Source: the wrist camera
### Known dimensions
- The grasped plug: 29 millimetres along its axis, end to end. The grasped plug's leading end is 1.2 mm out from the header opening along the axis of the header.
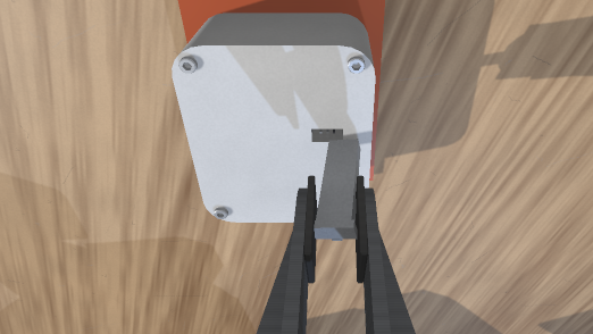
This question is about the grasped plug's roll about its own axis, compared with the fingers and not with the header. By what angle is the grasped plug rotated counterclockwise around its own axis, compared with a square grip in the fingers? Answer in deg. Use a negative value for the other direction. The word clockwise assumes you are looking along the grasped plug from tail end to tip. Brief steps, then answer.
Across its tip, its midline runs from (330, 144) to (359, 143)
Square in the fingers, that would run from (330, 142) to (359, 145)
So it's rolled about 11° counterclockwise
=> 11
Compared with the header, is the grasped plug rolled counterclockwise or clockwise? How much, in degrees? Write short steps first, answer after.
Across its tip, its midline runs from (330, 144) to (359, 143)
Matched to the header, that would run from (330, 142) to (359, 145)
So it's rolled about 11° counterclockwise
=> 11° counterclockwise
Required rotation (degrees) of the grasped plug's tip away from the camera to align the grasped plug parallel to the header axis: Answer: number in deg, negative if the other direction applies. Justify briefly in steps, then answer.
If it were straight, the grasped plug would be seen about 40° from end-on
It's seen about 48° from end-on
Its tail end leans 48 - 40 = 8° away from the camera, so its tip points towards the camera
=> 8
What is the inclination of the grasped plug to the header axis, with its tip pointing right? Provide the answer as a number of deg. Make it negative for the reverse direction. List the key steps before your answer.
Tip at (344, 144)
20 mm back along its center line: (338, 201)
If it were straight, that would be at (346, 194)
The difference has a component of 8.3 px left
At about 3.83 px/mm, that's 8.3 / 3.83 = 2.2 mm
Its tail end leans asin(2.2 / 20) = 6° that way, so its tip points right
=> 6
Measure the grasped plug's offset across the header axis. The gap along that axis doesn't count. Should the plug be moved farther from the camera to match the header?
No
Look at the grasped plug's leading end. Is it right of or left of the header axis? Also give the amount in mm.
5.4 mm right
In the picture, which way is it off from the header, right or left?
right
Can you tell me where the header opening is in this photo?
(327, 135)
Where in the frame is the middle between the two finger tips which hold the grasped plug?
(335, 194)
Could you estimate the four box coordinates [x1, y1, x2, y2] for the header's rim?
[311, 128, 343, 142]
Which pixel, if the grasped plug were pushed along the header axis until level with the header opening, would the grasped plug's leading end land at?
(344, 141)
